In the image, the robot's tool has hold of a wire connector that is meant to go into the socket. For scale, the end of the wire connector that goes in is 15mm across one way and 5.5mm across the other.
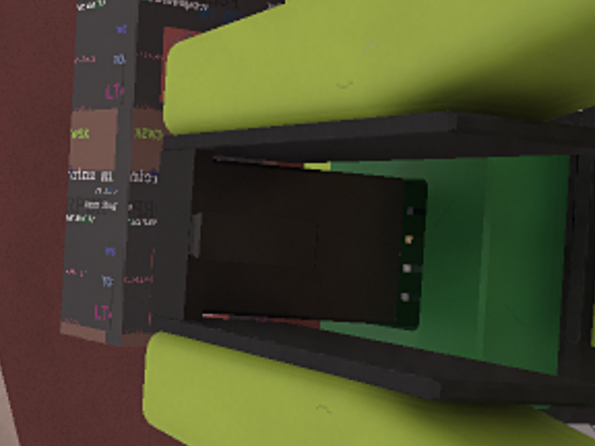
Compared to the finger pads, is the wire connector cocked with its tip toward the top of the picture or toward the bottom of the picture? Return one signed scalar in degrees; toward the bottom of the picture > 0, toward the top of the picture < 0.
0
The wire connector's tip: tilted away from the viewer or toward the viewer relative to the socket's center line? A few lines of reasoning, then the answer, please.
If it were straight, the wire connector would be seen about 41° from end-on
It's seen about 48° from end-on
Its rear end leans 48 - 41 = 7° away from the viewer, so its tip points toward the viewer
Answer: Toward
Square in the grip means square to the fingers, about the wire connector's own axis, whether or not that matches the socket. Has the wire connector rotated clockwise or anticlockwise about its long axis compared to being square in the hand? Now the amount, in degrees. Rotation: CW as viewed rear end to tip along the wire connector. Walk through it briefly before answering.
Across its tip, its midline runs from (377, 322) to (386, 178)
Square in the fingers, that would run from (377, 322) to (386, 178)
So it's rolled about 0°
Answer: 0°
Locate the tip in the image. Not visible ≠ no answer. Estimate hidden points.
(381, 250)
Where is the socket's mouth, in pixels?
(396, 253)
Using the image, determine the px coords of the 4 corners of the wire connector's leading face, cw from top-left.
(366, 178), (407, 177), (398, 326), (357, 319)
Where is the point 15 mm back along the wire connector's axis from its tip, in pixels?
(254, 239)
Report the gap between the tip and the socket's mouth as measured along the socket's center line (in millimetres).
2.1
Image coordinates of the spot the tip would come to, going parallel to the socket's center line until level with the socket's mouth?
(397, 251)
